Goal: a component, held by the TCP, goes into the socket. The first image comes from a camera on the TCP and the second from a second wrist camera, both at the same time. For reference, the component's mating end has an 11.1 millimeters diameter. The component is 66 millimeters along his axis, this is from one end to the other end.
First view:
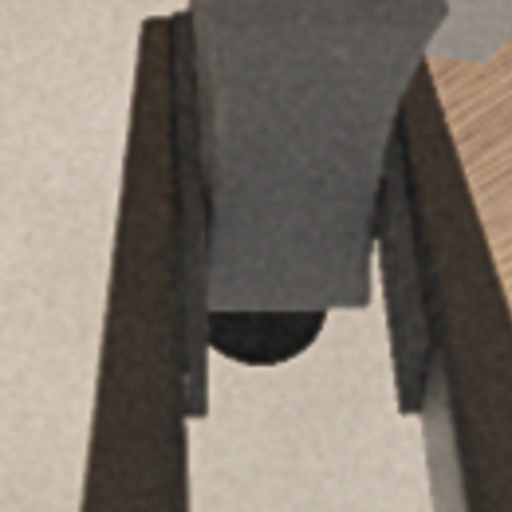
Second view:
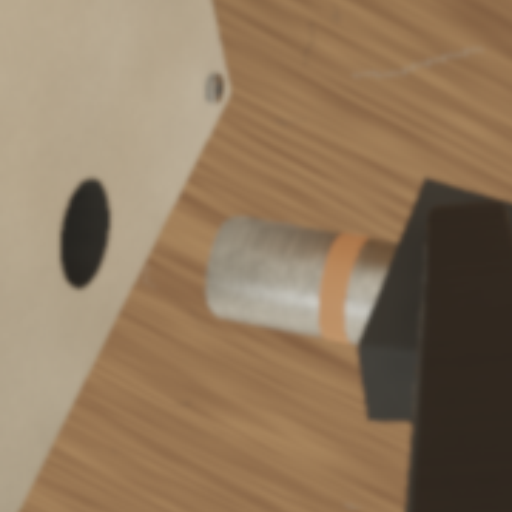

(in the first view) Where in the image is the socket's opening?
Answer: (258, 295)
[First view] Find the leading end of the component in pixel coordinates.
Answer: (264, 237)
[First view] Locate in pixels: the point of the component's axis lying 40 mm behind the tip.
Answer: (289, 27)
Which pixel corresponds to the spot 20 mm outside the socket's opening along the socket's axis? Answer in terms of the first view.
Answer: (263, 206)
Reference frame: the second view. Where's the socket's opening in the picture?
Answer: (85, 233)
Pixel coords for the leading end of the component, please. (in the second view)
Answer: (226, 265)
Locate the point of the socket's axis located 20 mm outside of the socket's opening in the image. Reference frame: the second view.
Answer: (254, 258)
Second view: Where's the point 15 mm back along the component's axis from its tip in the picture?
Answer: (360, 290)
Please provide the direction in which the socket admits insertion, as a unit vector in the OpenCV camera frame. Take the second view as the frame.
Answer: [-0.95, -0.07, 0.29]
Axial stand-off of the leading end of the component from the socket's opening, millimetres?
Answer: 17.4 mm
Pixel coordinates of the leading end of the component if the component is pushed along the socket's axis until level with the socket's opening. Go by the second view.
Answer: (80, 243)
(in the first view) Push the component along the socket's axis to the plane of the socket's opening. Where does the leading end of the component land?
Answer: (259, 312)
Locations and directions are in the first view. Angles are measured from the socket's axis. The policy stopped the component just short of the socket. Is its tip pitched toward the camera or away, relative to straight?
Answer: Its tip is pitched away from the camera.
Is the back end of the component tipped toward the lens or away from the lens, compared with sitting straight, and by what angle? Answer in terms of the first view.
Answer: Toward the lens, 2°
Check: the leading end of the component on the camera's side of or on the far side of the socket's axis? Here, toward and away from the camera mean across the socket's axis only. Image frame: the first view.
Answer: Camera's side
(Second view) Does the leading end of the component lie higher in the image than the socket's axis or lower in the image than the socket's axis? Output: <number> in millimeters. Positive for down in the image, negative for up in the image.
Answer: 1.2
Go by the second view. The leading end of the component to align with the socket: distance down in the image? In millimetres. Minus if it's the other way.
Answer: -1.2
